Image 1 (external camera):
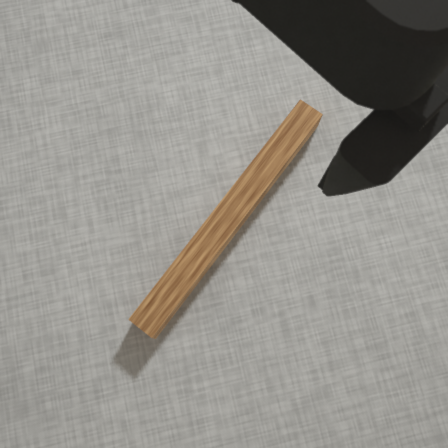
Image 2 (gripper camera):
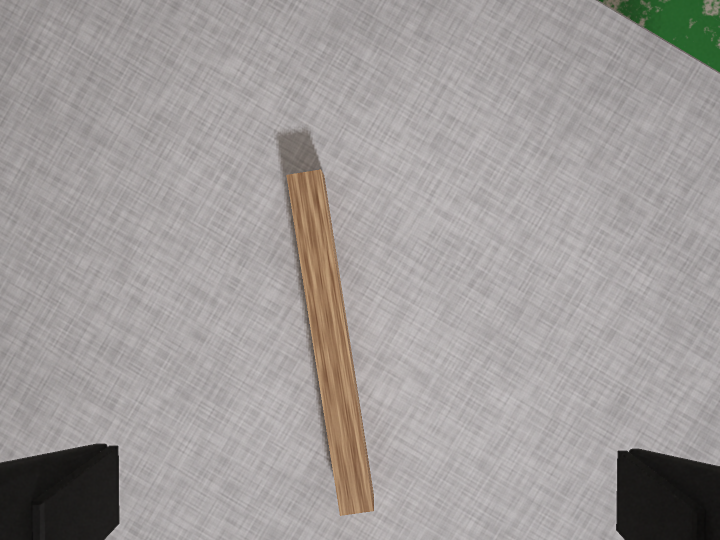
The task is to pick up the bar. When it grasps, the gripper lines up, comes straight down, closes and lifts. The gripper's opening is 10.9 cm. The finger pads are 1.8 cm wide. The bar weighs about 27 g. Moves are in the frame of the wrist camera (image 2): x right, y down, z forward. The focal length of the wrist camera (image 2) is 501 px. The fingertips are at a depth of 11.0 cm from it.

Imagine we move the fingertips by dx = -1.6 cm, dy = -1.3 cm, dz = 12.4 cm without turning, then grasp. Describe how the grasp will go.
The fingers miss it, and close on air.

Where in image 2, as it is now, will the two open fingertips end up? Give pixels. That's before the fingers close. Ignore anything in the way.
[213, 344] and [446, 345]

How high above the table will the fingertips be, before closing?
1.9 cm
